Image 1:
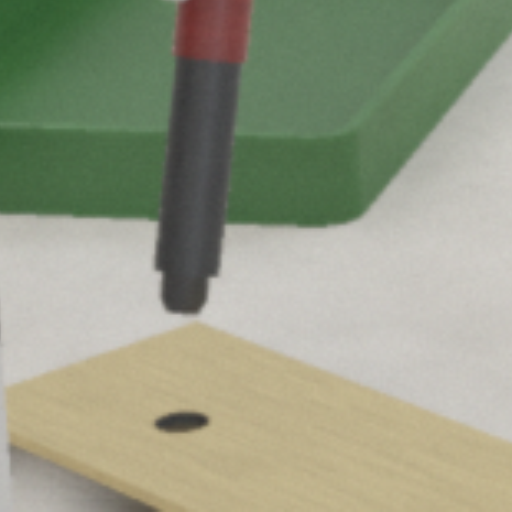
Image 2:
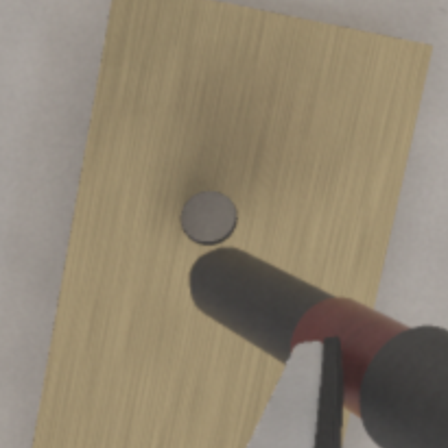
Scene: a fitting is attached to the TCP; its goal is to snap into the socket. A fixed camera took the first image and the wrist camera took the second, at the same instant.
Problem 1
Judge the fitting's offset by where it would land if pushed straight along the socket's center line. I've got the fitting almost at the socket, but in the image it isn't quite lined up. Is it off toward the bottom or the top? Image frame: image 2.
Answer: bottom
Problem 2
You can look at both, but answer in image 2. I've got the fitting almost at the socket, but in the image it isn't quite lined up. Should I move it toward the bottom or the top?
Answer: top
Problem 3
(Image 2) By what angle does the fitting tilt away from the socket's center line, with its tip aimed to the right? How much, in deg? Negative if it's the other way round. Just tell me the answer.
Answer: -17
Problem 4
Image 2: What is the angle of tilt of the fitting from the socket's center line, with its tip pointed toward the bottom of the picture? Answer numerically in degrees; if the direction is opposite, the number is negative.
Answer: 2
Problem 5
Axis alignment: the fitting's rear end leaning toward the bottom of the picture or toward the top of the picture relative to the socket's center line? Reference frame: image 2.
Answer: Up
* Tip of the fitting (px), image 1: (182, 312)
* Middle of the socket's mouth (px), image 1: (182, 422)
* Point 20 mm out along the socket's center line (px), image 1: (173, 298)
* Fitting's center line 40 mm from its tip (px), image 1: (210, 49)
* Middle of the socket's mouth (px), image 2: (209, 218)
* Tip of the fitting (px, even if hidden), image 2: (207, 273)
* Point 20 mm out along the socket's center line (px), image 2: (222, 252)
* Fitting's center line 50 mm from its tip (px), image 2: (382, 370)
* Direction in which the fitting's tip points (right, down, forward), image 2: [-0.49, -0.19, 0.85]
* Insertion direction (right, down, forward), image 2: [-0.21, -0.24, 0.95]
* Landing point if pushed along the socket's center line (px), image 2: (196, 239)
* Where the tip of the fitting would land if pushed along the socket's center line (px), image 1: (189, 430)
